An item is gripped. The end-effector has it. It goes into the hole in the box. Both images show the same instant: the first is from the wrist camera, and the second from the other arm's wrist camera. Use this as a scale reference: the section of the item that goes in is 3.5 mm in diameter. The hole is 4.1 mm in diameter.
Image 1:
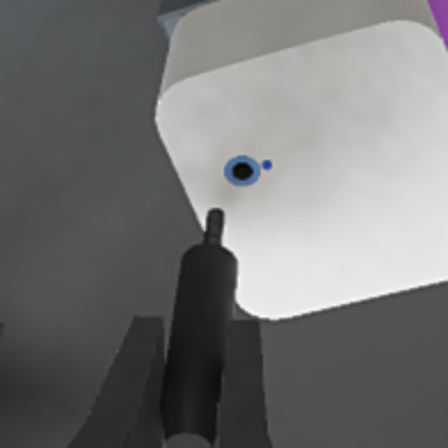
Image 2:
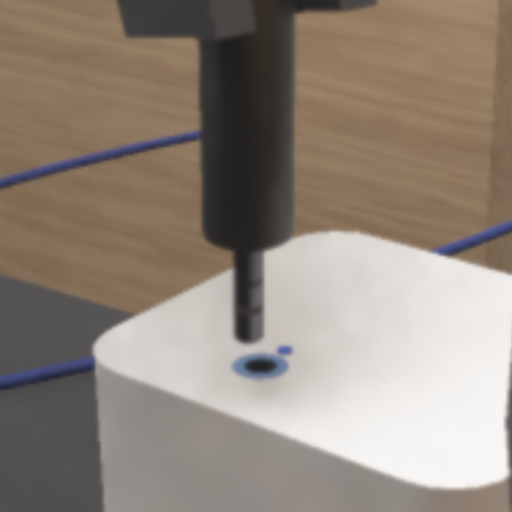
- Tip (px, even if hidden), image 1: [216, 213]
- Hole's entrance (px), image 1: [242, 171]
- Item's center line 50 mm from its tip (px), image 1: [190, 431]
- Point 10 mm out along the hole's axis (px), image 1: [241, 201]
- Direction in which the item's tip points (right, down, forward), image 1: [0.05, -0.77, 0.64]
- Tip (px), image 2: [248, 339]
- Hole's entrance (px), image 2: [260, 366]
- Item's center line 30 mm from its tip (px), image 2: [247, 96]
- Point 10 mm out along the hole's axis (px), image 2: [259, 290]
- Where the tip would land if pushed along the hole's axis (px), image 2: [249, 391]
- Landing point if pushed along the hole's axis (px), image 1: [217, 192]

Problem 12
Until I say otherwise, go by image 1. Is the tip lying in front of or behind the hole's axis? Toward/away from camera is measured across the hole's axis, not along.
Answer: Behind

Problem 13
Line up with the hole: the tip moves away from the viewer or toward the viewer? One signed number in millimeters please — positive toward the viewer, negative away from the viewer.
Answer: 5.1

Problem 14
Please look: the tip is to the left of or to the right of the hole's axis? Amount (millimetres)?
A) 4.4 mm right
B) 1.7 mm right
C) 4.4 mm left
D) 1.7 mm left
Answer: C

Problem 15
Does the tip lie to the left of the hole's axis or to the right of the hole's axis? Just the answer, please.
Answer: Left

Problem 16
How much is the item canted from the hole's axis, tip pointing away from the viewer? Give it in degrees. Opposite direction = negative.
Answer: -5

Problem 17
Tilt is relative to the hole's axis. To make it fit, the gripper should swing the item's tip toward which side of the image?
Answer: Left

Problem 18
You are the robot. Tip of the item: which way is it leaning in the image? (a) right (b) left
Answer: a

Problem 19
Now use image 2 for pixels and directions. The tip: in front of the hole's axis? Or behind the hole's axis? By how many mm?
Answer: In front, 6.6 mm

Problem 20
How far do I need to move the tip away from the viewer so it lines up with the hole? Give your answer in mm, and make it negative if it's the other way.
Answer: 6.6
